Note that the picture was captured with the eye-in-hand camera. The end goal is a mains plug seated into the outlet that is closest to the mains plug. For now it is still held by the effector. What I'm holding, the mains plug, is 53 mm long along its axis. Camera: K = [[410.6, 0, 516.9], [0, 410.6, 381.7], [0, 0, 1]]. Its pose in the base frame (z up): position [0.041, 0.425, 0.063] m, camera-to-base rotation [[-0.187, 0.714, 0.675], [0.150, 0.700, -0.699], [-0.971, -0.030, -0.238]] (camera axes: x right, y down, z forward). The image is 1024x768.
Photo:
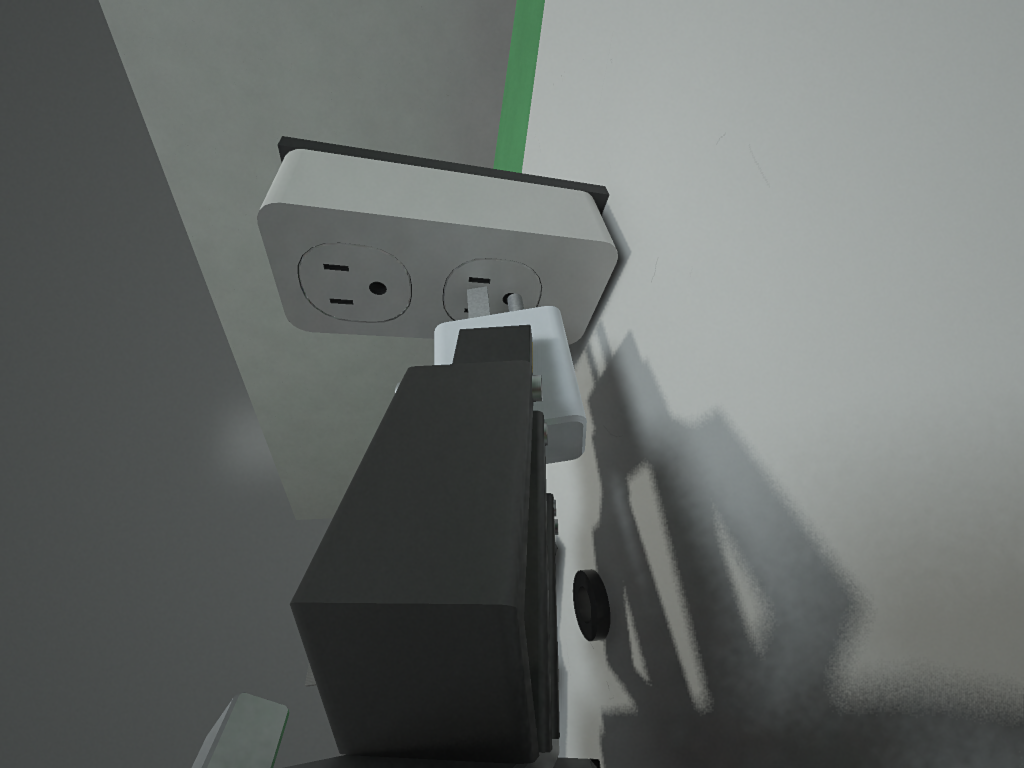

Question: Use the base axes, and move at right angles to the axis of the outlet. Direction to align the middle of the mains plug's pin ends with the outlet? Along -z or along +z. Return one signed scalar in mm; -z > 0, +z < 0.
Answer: -1.2
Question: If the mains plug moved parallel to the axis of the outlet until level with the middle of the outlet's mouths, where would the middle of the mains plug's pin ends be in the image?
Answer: [496, 297]
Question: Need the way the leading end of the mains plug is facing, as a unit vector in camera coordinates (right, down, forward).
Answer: [-0.12, -0.82, 0.57]
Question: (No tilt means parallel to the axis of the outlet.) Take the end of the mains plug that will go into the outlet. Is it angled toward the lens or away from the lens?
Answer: Toward the lens
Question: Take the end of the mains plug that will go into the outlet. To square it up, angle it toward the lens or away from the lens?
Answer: Away from the lens
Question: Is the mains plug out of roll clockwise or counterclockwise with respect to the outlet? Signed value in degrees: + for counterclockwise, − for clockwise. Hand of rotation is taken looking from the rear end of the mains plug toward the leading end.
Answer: 19
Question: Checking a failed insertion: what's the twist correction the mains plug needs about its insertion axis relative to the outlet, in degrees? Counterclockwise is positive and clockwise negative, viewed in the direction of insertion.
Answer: -19°
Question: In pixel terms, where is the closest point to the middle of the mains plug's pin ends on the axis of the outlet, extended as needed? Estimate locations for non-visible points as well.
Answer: [493, 300]
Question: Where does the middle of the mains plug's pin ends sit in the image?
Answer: [496, 300]
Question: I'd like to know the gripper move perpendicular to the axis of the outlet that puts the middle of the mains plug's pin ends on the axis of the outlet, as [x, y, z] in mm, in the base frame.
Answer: [0.0, 0.0, 1.2]
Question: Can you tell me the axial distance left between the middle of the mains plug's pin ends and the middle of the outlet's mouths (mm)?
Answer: 1.6 mm
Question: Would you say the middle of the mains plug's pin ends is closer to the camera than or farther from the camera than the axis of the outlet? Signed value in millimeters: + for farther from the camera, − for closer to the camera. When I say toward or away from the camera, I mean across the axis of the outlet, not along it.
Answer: 0.3
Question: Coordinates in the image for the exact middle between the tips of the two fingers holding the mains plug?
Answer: [505, 377]
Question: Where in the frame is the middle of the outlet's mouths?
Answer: [492, 297]
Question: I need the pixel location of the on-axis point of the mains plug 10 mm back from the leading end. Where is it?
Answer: [499, 323]
